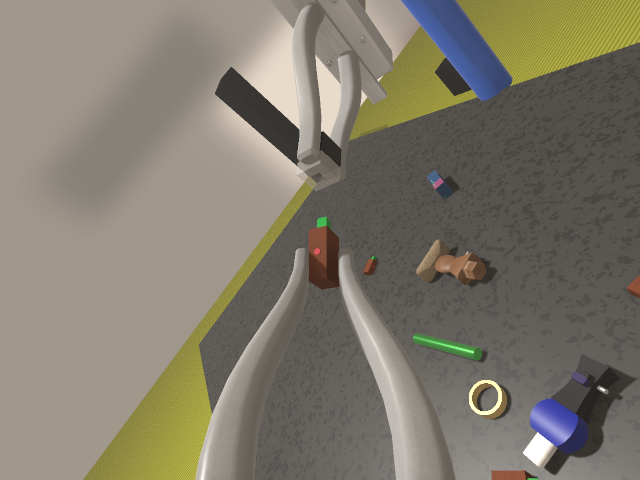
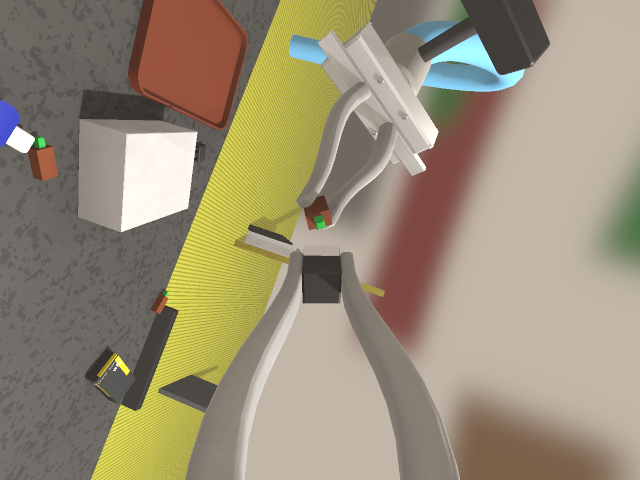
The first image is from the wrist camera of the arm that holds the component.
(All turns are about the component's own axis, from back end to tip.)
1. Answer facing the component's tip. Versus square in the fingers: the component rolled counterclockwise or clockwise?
clockwise
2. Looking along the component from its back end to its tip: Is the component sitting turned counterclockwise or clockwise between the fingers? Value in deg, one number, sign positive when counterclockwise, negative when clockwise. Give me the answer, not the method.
26
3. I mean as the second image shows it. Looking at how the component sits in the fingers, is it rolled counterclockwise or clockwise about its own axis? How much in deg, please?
clockwise, 26°
